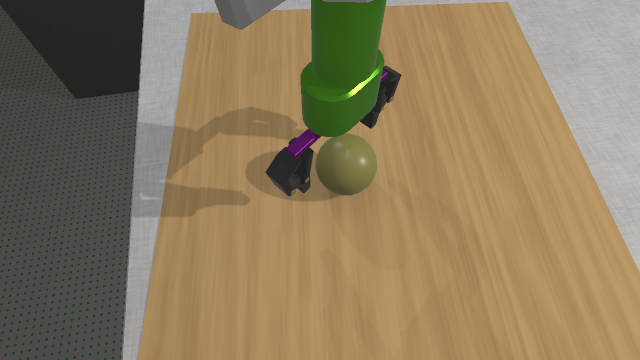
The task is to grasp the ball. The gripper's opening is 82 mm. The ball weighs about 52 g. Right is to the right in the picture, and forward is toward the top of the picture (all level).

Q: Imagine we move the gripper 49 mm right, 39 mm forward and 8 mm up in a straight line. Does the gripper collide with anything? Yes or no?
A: Yes
